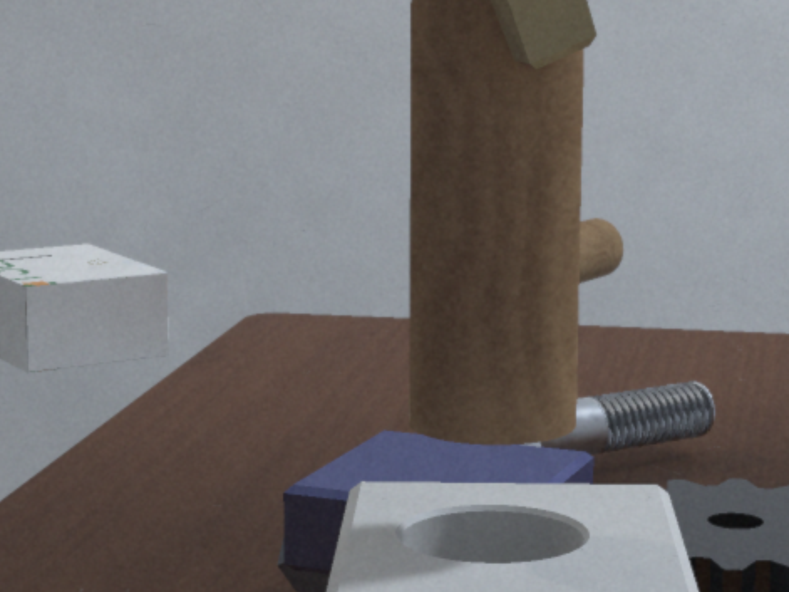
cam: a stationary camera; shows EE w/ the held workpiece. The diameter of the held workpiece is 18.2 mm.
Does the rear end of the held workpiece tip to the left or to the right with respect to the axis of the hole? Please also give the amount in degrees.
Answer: 0°

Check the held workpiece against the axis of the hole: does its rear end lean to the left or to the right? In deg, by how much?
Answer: 0°

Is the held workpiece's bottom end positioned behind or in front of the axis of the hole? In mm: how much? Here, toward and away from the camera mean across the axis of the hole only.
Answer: 0.8 mm in front

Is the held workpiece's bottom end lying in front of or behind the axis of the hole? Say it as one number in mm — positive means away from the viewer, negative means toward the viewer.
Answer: -0.8
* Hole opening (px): (492, 532)
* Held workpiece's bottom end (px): (492, 423)
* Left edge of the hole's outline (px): (400, 531)
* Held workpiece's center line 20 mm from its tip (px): (494, 241)
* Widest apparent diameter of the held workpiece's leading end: 166 px
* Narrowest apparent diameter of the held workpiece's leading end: 41 px
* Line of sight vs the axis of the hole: 73°
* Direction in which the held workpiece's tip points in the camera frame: [-0.01, 0.98, 0.20]
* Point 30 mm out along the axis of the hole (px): (495, 264)
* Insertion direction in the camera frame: [-0.01, 0.98, 0.20]
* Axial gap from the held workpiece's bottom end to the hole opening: 12.6 mm
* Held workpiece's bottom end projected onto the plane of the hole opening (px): (491, 534)
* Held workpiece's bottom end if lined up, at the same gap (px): (493, 421)
